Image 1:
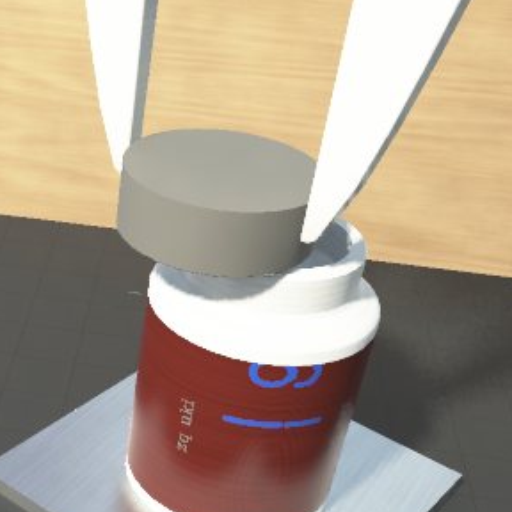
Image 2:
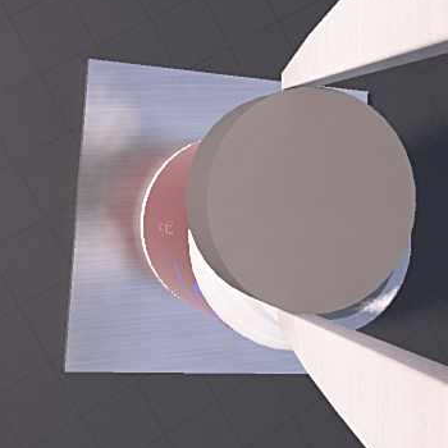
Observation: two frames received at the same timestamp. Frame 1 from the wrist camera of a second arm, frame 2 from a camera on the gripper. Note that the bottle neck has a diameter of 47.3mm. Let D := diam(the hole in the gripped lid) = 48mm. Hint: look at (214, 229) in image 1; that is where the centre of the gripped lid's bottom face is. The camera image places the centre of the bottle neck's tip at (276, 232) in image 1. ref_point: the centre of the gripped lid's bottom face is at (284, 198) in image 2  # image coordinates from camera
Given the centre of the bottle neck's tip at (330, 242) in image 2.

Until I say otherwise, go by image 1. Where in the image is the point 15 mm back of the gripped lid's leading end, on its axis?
(223, 174)
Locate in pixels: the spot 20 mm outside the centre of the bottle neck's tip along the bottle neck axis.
(291, 160)
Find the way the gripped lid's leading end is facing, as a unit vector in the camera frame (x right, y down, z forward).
[-0.05, 0.80, 0.60]
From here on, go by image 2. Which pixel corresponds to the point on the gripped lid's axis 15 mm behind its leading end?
(311, 199)
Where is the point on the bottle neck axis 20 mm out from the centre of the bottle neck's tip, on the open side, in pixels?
(371, 250)
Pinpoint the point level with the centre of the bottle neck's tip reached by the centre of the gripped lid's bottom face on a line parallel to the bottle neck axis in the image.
(281, 197)
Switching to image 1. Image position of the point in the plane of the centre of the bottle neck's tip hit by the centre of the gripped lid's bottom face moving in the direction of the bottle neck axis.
(213, 235)
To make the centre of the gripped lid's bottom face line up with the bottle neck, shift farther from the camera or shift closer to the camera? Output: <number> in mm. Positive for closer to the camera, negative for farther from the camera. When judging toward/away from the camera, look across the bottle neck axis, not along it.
-7.3
